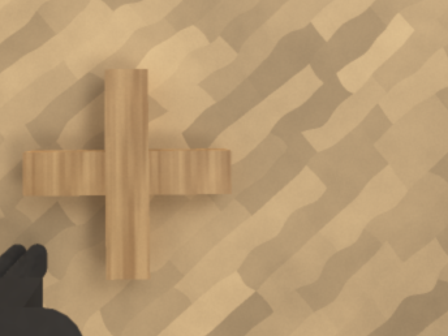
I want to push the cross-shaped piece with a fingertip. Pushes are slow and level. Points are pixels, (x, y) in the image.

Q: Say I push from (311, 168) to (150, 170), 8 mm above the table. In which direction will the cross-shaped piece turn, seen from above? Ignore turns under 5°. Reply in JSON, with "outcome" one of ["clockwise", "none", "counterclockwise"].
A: {"outcome": "none"}
